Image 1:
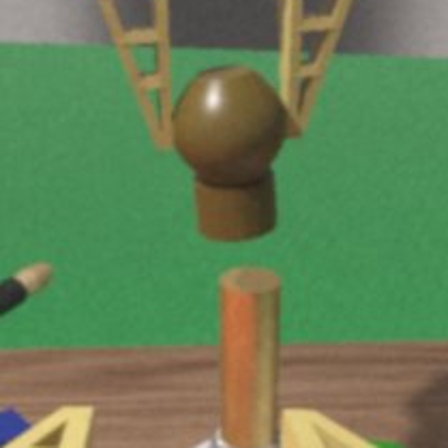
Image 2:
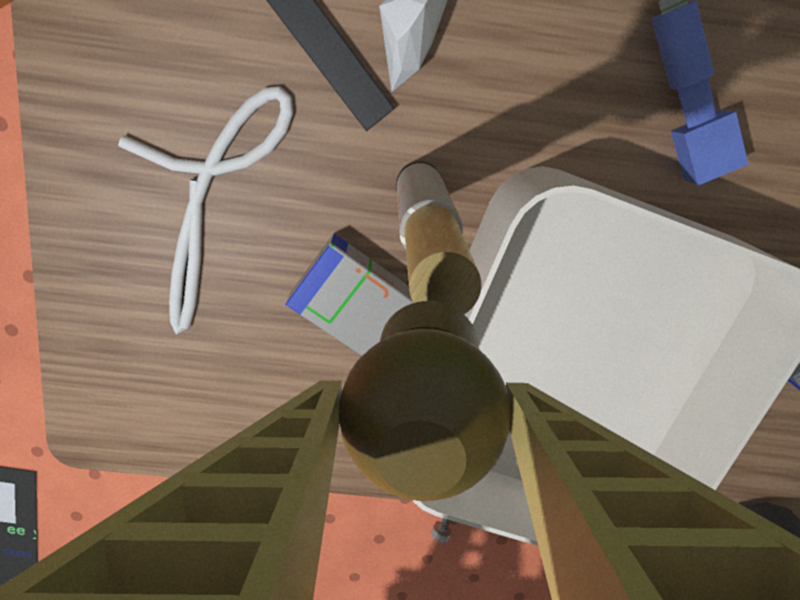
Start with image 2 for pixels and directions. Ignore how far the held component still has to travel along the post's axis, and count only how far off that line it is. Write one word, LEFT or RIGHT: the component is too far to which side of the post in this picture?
LEFT
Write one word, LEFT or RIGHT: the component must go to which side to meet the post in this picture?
RIGHT
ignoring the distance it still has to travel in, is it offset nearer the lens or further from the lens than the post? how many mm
further from the lens, 6.3 mm
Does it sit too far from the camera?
Yes.
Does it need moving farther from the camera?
No.
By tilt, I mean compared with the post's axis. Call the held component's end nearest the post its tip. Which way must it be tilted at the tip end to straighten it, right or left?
left
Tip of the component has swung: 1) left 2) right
2
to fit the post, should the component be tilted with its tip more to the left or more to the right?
left
